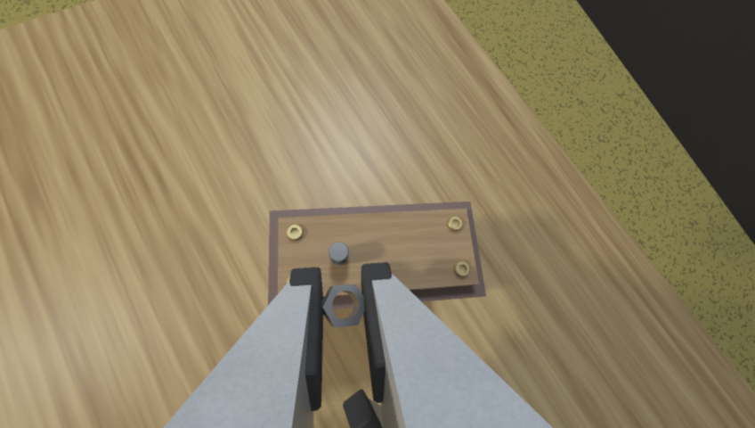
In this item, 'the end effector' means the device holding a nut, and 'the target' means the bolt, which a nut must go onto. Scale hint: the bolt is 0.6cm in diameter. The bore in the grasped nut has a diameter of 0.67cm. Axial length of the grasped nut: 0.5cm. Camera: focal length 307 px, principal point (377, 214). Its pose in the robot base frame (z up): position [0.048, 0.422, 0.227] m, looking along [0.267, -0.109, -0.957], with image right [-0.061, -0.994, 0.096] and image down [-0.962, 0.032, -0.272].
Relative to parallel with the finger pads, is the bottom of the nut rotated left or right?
Left
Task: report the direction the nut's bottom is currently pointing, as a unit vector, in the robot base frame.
[0.00, 0.25, -0.97]
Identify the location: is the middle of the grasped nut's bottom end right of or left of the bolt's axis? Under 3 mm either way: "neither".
neither
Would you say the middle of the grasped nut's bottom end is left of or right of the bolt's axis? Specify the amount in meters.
Right, 0.0013 m
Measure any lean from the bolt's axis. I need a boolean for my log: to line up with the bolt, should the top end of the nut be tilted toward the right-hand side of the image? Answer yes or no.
no
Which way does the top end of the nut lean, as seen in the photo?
Right
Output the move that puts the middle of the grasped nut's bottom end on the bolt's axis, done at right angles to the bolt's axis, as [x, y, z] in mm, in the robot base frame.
[15.1, 0.4, 0.0]
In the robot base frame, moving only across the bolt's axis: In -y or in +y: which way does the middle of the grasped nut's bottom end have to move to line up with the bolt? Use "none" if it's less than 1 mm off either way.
none
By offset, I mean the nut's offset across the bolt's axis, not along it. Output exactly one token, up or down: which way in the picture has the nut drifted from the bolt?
down
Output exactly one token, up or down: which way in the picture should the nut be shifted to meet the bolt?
up
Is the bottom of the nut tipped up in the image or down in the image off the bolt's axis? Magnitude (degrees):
Down, 1°
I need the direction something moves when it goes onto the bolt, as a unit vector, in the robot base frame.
[0.00, 0.00, -1.00]
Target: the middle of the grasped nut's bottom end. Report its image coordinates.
(340, 305)
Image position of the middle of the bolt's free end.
(338, 251)
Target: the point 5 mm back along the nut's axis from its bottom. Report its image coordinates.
(345, 305)
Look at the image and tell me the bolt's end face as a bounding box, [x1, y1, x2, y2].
[328, 241, 348, 261]
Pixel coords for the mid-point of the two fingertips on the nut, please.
(341, 283)
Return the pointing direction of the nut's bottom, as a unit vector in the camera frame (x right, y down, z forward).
[-0.35, 0.27, 0.90]
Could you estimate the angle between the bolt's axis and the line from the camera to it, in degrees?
9°
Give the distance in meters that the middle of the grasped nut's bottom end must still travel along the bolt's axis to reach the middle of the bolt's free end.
Hard to tell when looking along the axis: roughly 0.0000 to 0.0110 m. A side view would settle it.
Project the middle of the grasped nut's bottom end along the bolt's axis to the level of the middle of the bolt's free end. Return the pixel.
(341, 304)
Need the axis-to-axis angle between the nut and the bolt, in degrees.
15°
